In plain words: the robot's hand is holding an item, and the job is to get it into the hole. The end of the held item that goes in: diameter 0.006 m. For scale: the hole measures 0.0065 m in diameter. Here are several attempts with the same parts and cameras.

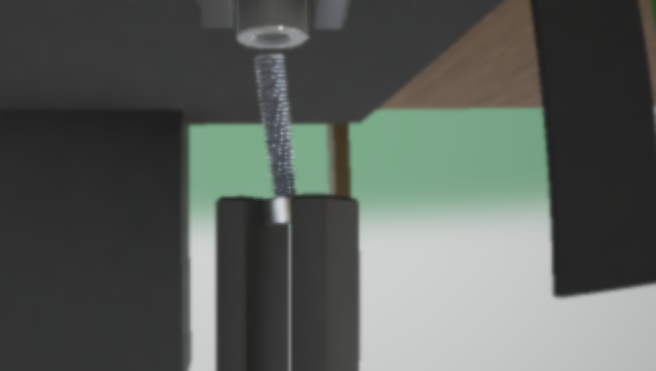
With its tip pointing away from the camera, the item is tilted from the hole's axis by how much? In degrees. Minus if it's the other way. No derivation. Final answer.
-3
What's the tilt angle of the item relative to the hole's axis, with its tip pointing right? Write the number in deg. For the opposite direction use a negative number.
-6
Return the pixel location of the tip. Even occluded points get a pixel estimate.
(268, 57)
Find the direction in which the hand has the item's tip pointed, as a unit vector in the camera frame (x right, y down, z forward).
[-0.11, -0.98, 0.17]

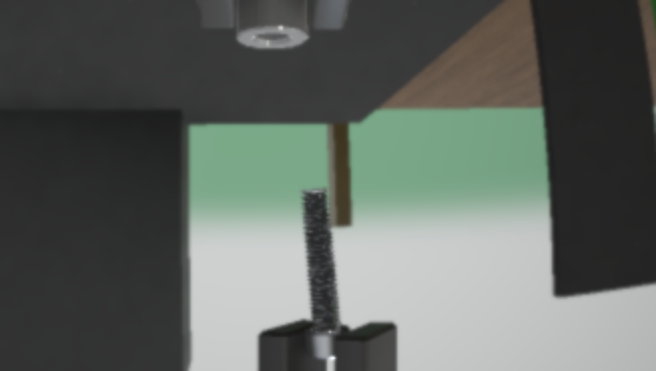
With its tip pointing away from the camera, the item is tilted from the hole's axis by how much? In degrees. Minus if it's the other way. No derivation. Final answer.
-6
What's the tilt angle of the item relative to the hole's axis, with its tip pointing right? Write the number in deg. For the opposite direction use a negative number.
-5
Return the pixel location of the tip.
(313, 189)
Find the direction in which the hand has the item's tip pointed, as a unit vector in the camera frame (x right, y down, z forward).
[-0.10, -0.99, 0.11]

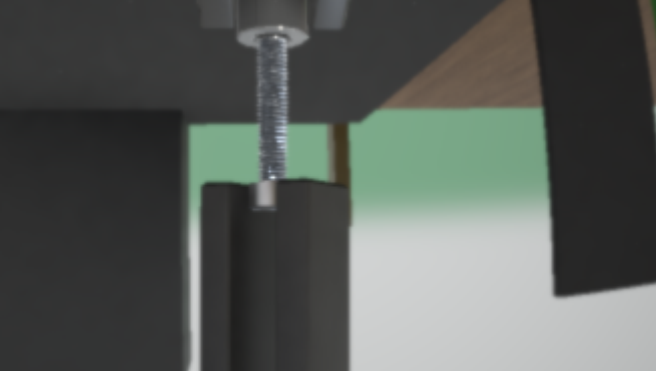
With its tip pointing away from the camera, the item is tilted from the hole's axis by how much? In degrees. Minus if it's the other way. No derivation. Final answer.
0
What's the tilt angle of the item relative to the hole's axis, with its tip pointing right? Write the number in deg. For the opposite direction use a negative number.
0
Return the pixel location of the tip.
(272, 39)
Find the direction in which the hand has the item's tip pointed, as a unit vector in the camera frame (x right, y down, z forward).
[0.00, -0.98, 0.22]

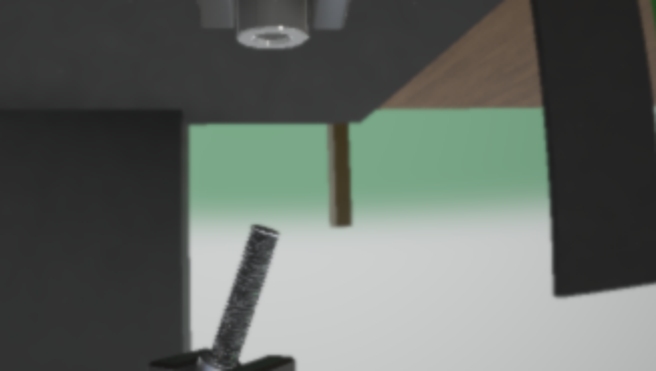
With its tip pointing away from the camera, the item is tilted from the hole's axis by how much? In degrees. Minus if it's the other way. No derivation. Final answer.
-10
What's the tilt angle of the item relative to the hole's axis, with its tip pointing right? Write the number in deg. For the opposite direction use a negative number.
18
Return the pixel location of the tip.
(266, 229)
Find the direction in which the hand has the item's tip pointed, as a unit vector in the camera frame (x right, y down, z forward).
[0.30, -0.95, 0.04]

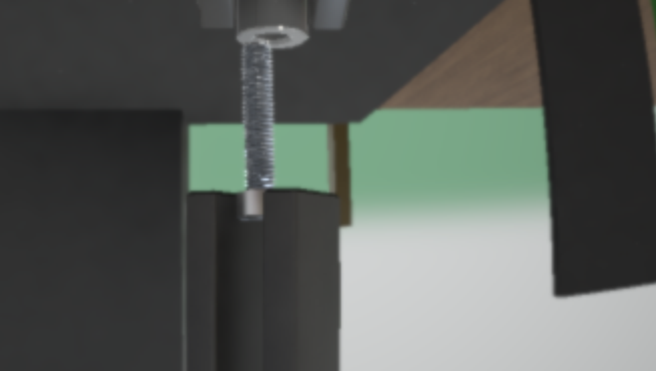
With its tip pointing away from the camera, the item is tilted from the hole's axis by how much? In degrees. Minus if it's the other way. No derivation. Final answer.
2
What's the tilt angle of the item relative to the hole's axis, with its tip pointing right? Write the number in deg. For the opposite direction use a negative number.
-1
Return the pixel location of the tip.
(256, 46)
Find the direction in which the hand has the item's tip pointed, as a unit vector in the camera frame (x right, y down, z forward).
[-0.03, -0.97, 0.25]

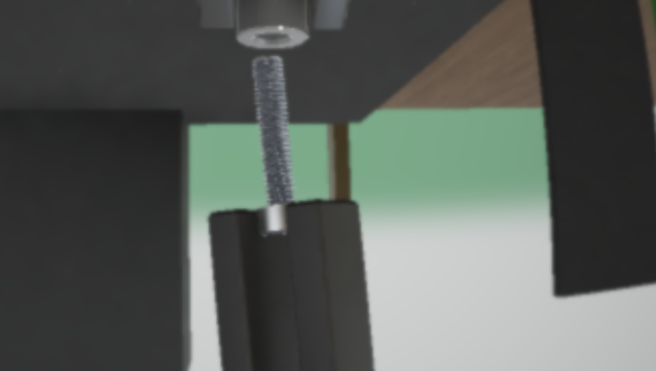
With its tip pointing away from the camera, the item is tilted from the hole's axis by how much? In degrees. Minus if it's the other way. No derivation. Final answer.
1
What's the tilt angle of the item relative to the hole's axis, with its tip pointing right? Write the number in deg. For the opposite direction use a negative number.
-5
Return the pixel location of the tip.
(267, 59)
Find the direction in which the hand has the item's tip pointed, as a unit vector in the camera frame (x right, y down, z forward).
[-0.09, -0.97, 0.23]

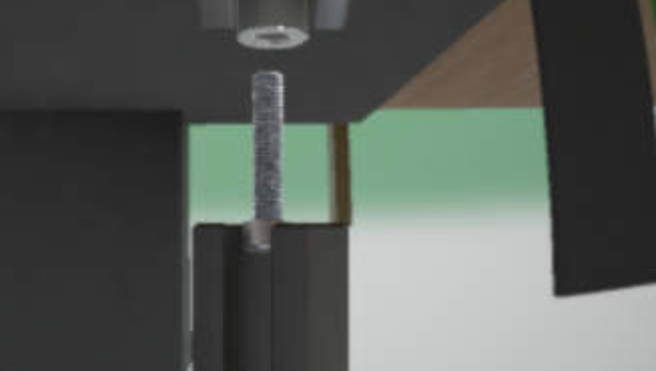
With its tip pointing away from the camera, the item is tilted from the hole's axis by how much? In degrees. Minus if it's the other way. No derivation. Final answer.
6
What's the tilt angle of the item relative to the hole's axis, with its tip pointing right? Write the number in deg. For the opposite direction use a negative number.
0
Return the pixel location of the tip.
(267, 75)
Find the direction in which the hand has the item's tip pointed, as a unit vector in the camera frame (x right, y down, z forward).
[0.00, -0.95, 0.33]

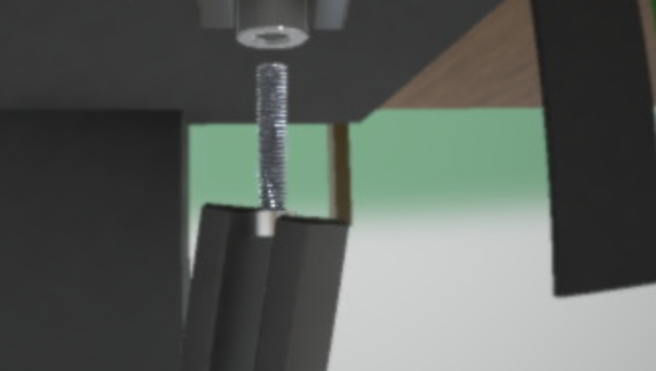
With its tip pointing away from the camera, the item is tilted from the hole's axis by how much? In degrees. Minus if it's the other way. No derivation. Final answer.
0
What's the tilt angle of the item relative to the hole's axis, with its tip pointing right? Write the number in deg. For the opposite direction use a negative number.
0
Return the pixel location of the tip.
(271, 66)
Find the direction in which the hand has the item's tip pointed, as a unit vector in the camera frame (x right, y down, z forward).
[0.00, -0.98, 0.22]
